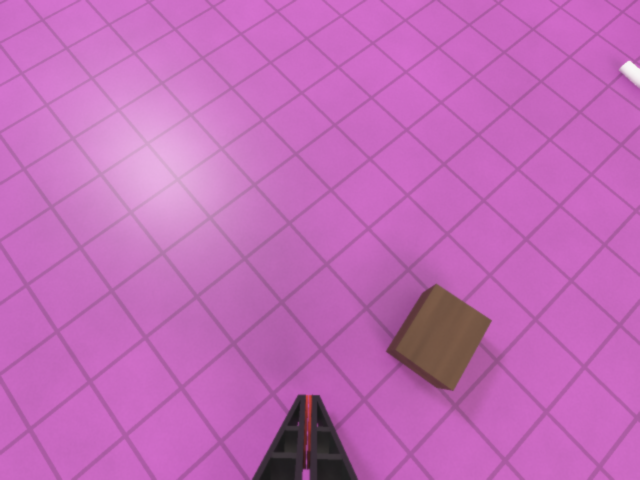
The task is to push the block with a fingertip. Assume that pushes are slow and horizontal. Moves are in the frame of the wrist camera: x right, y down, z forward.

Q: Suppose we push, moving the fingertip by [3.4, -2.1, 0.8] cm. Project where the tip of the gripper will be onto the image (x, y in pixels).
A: [407, 331]

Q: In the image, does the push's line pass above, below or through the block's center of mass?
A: Above it

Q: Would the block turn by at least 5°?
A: Yes.
